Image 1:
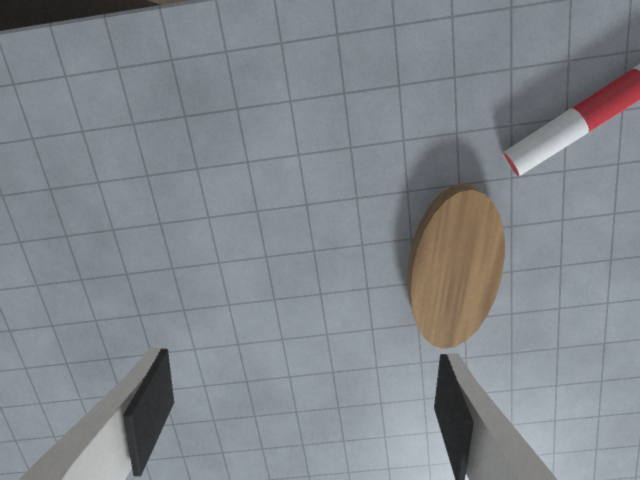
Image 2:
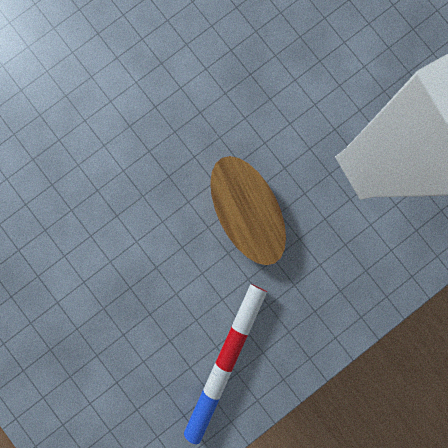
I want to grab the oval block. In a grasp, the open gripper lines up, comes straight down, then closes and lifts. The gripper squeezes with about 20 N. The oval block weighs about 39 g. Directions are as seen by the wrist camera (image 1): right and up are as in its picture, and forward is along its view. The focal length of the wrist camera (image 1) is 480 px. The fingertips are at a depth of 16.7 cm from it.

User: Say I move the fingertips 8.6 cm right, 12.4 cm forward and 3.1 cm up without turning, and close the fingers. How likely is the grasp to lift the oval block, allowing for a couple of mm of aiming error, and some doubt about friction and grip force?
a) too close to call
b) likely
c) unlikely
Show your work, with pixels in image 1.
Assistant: Open fingertips: (376, 266) and (529, 269)
Their height above the table: 0.7 cm
Way in: clear.
The fingers overlap it by 0.8 cm from their tips.
Width at the pads: 5.2 cm
Once gripped, the pads press on it head-on.
Weight: about 39 g
Center of mass: (453, 269), 0.1 cm horizontally from the middle of where it's gripped
The pads can hold that.
Answer: b
